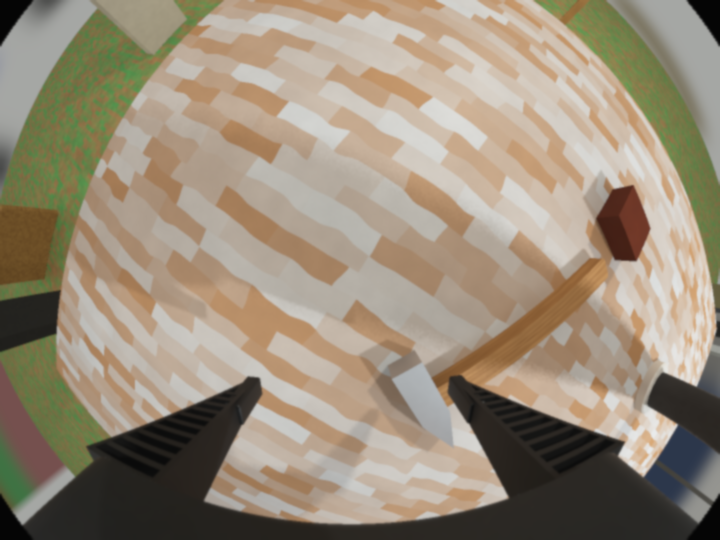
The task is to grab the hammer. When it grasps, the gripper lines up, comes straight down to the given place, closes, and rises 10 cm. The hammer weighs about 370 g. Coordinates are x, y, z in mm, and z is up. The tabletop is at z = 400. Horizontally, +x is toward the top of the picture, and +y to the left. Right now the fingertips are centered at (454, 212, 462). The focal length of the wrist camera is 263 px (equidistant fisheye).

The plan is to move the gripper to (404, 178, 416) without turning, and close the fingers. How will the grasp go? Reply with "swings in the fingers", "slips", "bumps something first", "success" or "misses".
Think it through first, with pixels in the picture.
Open fingertips: (331, 416) and (460, 408)
Their height above the table: 16 mm
Way in: clear.
The fingers overlap it by 8 mm from their tips.
Width at the pads: 24 mm
Once gripped, the pads press on it about 5° from head-on.
Weight: about 370 g
Center of mass: (440, 390), 19 mm horizontally from the middle of where it's gripped
The pads can hold that.
Answer: success

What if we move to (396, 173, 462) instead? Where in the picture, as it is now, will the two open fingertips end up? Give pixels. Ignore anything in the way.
(335, 465) and (488, 449)
